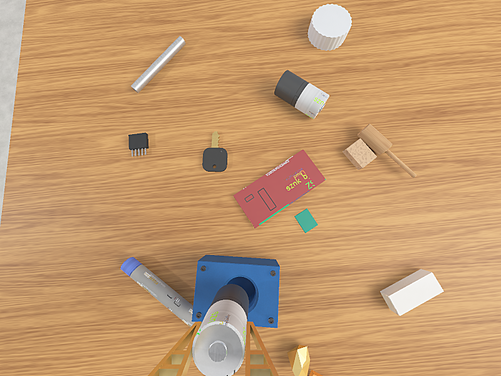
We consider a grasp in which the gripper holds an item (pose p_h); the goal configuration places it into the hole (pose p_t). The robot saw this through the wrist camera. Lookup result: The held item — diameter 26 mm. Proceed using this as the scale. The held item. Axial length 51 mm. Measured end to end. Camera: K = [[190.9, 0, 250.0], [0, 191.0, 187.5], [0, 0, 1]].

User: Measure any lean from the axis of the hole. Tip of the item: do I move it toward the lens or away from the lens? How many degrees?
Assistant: Away from the lens, 2°

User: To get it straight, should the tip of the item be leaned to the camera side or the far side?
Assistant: Lean it 2° to the far side.

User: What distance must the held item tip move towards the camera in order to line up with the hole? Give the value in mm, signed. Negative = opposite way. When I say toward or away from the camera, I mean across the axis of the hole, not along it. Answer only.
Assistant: 1.8

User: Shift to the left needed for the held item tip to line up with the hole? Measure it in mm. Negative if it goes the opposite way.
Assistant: -5.0

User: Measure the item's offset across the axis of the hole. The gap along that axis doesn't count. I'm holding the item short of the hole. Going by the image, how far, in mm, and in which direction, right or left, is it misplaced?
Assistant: 5.0 mm, left

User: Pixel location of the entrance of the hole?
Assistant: [239, 294]

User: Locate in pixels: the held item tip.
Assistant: [231, 302]

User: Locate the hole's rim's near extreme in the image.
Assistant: [243, 277]

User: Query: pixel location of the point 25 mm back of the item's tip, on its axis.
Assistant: [226, 321]

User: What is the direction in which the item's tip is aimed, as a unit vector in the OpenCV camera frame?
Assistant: [0.03, 0.12, 0.99]

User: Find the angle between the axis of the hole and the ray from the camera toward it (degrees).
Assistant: 20

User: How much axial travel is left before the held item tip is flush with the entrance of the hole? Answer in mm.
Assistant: 12.2 mm

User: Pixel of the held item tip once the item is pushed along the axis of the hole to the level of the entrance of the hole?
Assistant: [233, 295]

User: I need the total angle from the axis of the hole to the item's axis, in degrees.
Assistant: 2

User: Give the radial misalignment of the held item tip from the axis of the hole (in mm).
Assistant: 5.3
